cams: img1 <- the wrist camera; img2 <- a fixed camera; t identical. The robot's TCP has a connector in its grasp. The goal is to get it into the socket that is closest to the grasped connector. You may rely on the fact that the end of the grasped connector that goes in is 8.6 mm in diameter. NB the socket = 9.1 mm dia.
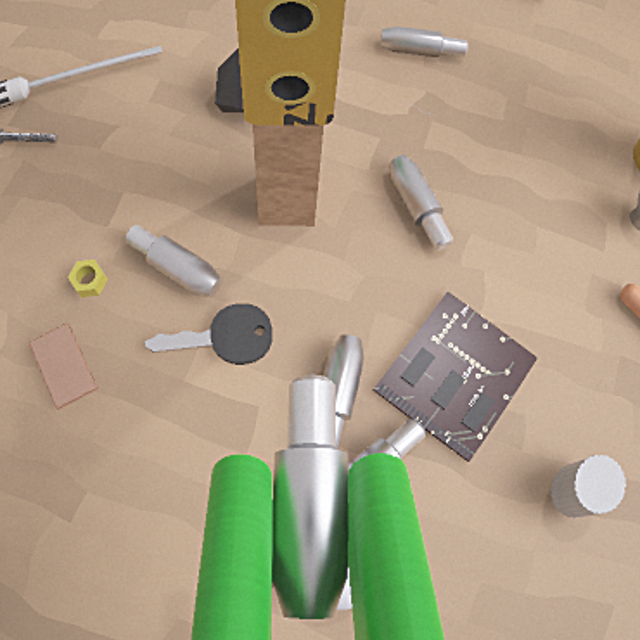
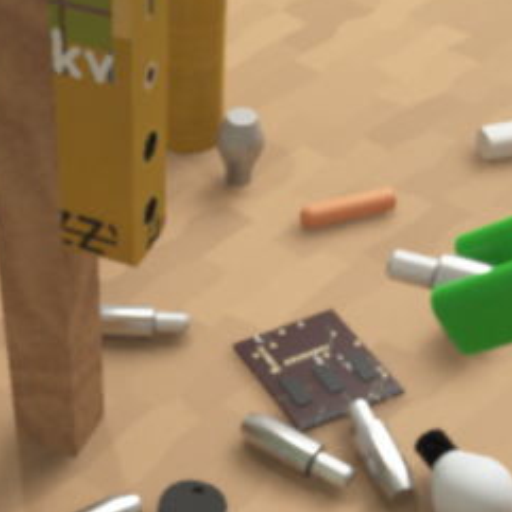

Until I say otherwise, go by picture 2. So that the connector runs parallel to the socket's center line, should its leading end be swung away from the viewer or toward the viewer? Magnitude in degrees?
2° toward

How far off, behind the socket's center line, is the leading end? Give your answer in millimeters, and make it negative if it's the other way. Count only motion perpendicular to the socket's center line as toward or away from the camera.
2.3

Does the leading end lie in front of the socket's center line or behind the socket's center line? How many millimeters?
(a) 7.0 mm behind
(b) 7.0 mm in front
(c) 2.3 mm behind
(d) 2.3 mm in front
c

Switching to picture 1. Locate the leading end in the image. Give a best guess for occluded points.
(312, 379)

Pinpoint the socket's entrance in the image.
(290, 88)

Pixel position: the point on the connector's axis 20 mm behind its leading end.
(310, 487)

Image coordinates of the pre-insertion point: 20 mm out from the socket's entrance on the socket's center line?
(289, 156)

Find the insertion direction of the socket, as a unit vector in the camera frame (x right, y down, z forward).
[0.01, -0.92, 0.39]

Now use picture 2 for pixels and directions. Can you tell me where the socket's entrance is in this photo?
(150, 211)

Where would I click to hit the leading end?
(389, 263)

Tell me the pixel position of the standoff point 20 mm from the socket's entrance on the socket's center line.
(213, 229)

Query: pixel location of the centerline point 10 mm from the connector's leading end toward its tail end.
(424, 272)

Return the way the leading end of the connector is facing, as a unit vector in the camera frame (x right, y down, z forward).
[-0.89, -0.30, 0.34]

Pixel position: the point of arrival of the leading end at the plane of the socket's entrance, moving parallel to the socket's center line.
(156, 198)

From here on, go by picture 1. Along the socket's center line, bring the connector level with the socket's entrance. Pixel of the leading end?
(308, 84)

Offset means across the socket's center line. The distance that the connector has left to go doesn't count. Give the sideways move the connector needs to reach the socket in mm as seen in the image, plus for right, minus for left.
-4.4 mm

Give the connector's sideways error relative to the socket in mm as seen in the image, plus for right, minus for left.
+4.4 mm
